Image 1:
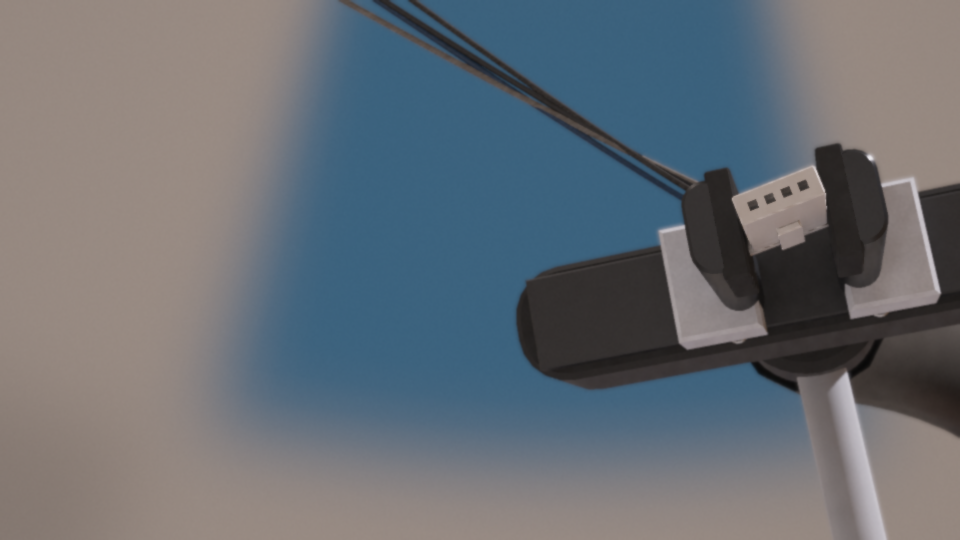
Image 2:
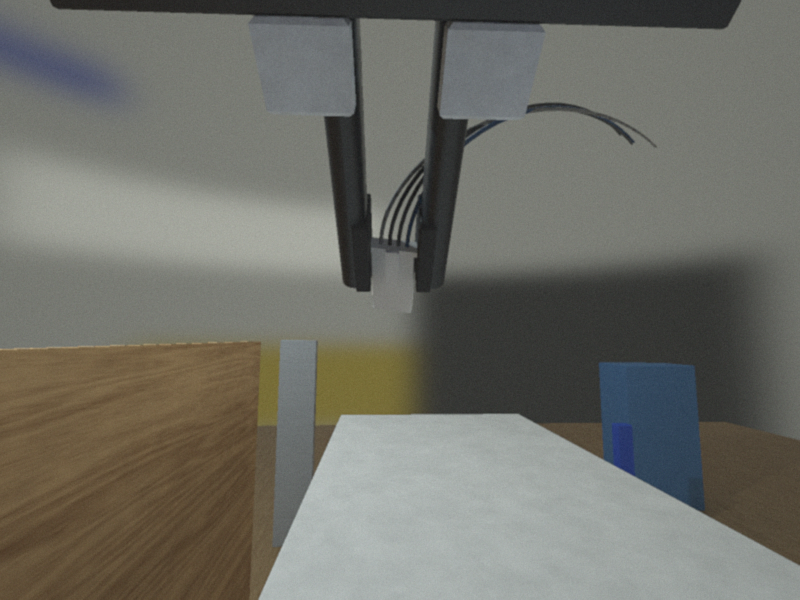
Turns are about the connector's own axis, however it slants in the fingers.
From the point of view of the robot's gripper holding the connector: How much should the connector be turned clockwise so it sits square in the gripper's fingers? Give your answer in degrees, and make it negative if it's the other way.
-10
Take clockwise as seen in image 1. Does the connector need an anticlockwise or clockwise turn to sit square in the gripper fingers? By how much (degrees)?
clockwise, 10°
